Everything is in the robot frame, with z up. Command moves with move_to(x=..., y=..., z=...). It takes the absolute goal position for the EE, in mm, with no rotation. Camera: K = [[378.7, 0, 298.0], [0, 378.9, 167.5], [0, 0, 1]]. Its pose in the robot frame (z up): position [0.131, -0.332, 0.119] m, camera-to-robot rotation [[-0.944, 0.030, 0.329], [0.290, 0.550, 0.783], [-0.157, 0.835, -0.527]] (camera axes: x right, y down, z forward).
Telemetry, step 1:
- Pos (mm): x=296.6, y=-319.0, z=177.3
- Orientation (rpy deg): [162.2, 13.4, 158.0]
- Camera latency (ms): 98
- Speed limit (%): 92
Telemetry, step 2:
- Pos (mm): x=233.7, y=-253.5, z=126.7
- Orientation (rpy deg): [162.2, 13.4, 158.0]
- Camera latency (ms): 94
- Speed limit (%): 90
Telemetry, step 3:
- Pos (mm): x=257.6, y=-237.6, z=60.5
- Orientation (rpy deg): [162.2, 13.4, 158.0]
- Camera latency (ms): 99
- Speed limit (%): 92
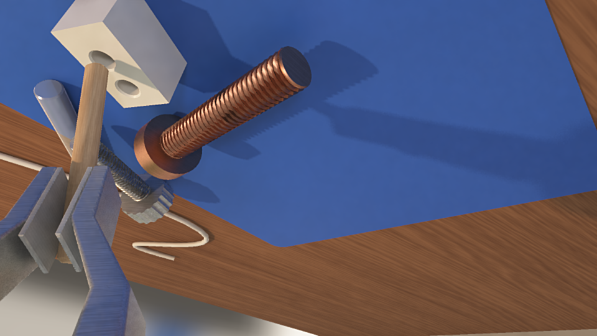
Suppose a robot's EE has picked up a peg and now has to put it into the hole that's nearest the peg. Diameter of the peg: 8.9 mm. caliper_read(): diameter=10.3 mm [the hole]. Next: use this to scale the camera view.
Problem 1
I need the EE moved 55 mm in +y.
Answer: move_to(x=257.6, y=-182.6, z=60.5)

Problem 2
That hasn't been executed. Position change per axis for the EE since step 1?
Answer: x=-39.0, y=81.4, z=-116.8

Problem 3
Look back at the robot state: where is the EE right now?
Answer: x=257.6, y=-237.6, z=60.5

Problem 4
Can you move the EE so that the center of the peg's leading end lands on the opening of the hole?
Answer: move_to(x=257.6, y=-236.9, z=56.3)
